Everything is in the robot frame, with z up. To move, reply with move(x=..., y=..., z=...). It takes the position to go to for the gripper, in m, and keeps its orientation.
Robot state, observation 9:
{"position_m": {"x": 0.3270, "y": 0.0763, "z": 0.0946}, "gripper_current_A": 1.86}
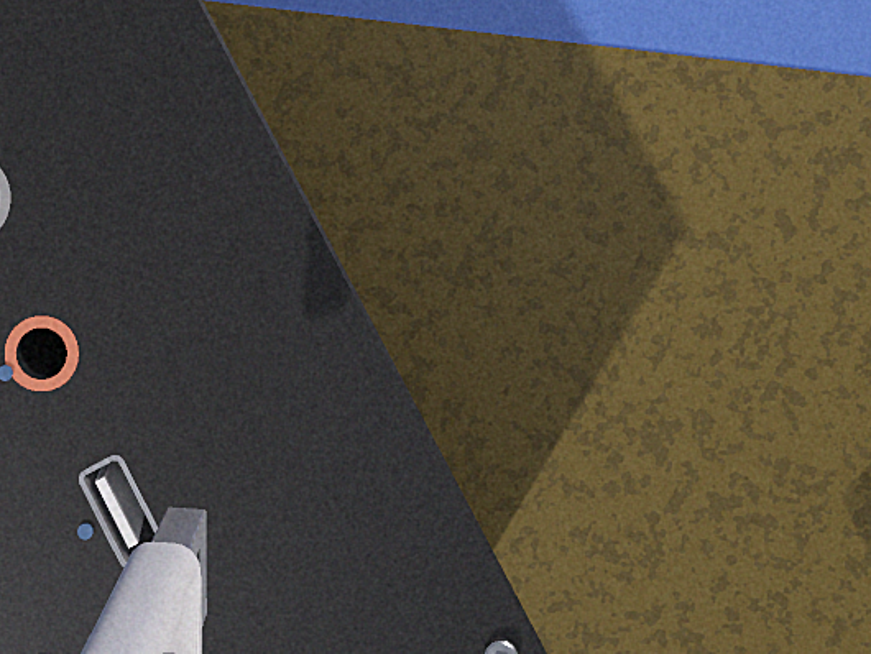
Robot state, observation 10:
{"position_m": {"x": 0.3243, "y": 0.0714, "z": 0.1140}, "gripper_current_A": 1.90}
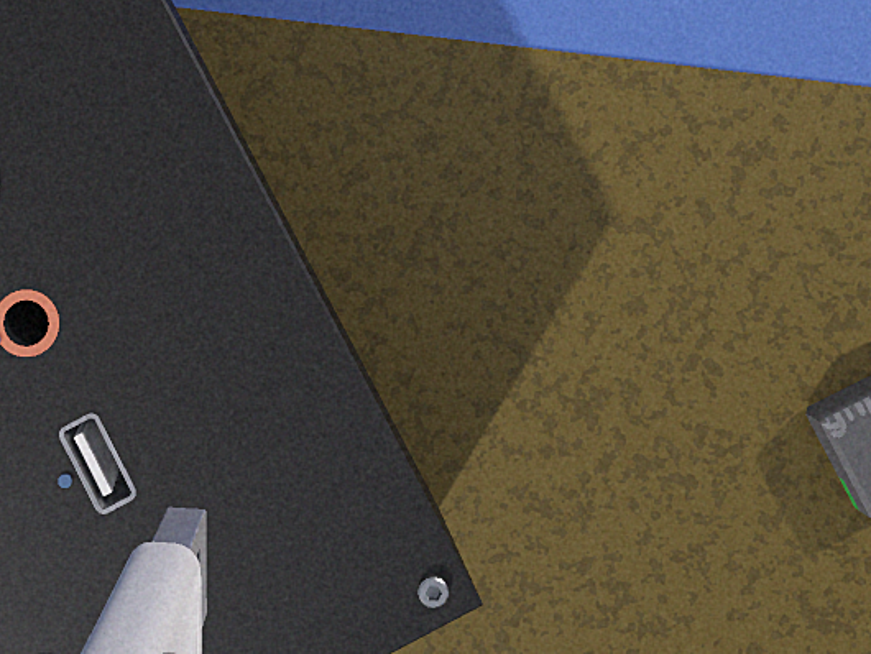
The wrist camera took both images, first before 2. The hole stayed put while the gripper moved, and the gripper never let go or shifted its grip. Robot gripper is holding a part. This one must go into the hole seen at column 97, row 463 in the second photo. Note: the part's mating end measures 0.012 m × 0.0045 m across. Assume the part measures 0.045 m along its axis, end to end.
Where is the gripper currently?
{"x": 0.3243, "y": 0.0714, "z": 0.1140}
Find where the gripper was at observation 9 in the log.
{"x": 0.3270, "y": 0.0763, "z": 0.0946}
